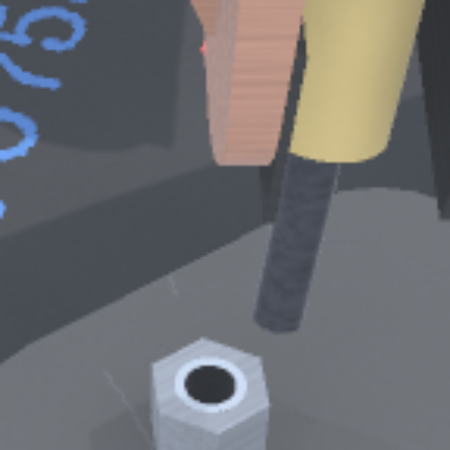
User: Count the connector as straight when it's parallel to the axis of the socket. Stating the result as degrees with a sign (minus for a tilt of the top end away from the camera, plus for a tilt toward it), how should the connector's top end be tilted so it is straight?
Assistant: +10.3°
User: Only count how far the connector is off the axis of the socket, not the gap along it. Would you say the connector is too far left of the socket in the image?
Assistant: No
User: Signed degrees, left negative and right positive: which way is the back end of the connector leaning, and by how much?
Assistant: +5.8°
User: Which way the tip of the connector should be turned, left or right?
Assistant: It should be turned to the right.
